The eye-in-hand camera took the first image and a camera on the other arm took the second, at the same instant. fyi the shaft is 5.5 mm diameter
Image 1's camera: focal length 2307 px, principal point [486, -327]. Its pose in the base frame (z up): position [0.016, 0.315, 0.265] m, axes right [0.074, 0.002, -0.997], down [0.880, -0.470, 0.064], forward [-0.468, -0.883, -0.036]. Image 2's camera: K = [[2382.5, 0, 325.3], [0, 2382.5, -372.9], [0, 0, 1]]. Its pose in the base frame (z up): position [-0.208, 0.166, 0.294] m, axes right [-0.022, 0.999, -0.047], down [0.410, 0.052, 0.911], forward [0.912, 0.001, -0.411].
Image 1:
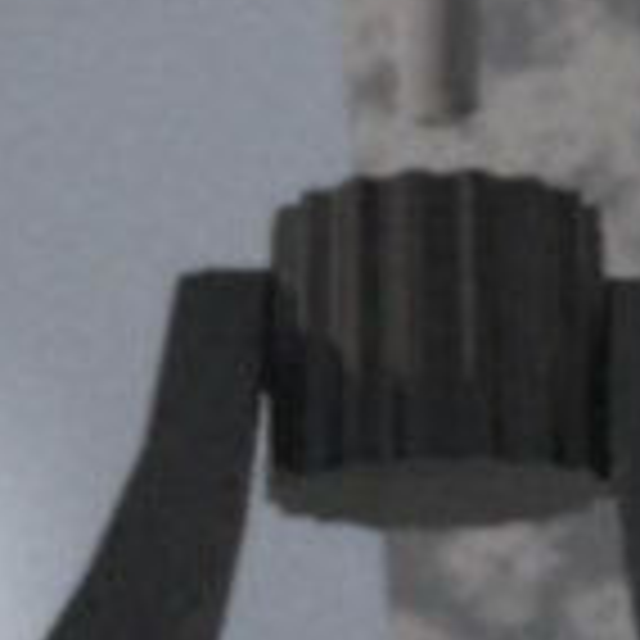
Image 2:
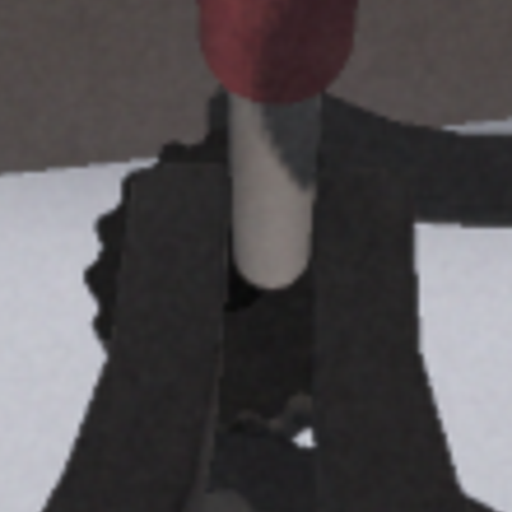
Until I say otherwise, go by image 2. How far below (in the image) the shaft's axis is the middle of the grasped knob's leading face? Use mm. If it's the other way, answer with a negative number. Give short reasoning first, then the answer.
Leading end at [231, 272], shaft at [271, 253]
Gap along the axis ≈ 6.0 mm
Pushed straight on, it lands at [231, 251]
Its miss has a component of 2.2 px toward the top of the picture
Scale that way ≈ 13.7 px/mm
Offset = 2.2 / 13.7 = 0.2 mm
Final answer: -0.2

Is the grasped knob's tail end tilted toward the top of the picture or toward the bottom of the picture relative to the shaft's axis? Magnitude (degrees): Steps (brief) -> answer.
Leading end at [231, 272]
10 mm back along its center line: [239, 299]
If it were straight, that would be at [232, 304]
The difference has a component of 5.1 px toward the top of the picture
At about 12.8 px/mm, that's 5.1 / 12.8 = 0.4 mm
Its tail end leans asin(0.4 / 10) = 2° that way, so its leading end points toward the bottom of the picture
Final answer: Up, 2°

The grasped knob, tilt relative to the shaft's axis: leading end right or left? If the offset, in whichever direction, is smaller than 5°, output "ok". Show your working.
Leading end at [231, 272]
10 mm back along its center line: [239, 299]
If it were straight, that would be at [232, 304]
The difference has a component of 6.5 px right
At about 12.68 px/mm, that's 6.5 / 12.68 = 0.5 mm
Its tail end leans asin(0.5 / 10) = 3° that way, so its leading end points left
Final answer: ok
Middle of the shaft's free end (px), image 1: [437, 121]
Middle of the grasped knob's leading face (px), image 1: [436, 222]
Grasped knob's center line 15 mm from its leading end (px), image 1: [440, 455]
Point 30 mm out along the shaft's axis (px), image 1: [424, 604]
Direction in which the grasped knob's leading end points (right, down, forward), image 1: [-0.03, -0.86, 0.51]
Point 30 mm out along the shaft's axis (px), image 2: [269, 347]
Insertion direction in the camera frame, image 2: [0.03, -0.49, -0.87]
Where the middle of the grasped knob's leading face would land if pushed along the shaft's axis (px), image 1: [439, 134]
